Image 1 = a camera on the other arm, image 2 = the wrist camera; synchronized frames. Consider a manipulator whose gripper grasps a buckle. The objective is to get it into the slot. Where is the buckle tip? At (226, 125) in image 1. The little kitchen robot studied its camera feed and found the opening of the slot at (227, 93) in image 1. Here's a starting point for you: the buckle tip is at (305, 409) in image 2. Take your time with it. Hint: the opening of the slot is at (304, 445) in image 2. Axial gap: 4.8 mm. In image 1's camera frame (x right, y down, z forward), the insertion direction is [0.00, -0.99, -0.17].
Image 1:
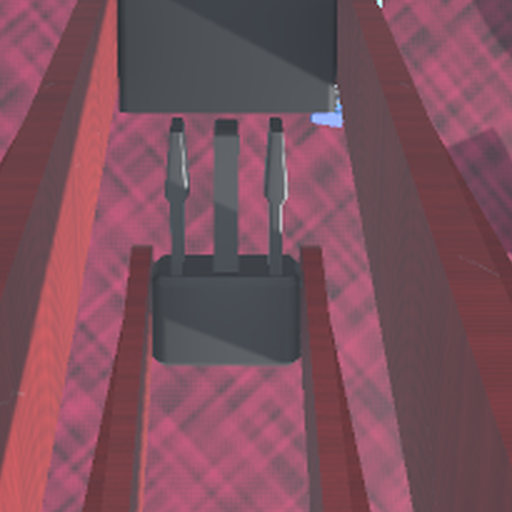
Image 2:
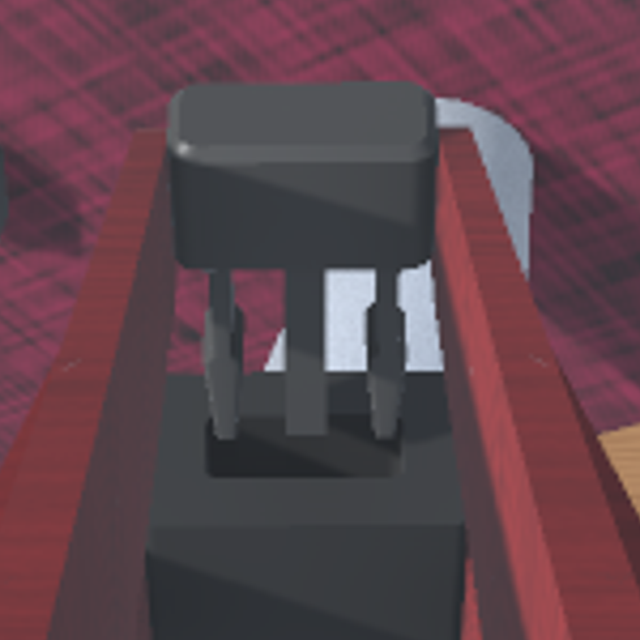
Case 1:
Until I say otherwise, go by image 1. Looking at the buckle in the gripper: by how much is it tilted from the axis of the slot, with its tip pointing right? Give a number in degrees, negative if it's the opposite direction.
0.0

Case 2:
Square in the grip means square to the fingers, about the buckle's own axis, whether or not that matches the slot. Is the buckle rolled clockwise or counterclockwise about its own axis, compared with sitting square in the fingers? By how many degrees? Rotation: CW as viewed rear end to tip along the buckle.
0.0 deg
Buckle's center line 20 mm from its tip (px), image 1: (226, 253)
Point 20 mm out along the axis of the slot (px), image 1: (227, 223)
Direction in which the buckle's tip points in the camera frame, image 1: [0.00, -0.99, -0.17]
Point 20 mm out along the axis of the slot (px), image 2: (303, 295)
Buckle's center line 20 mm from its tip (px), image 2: (304, 254)
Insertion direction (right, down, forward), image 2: [0.01, 0.77, 0.64]
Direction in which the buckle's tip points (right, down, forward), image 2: [0.01, 0.77, 0.64]
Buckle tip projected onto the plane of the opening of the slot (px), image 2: (305, 444)
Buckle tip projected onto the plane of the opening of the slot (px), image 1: (226, 93)
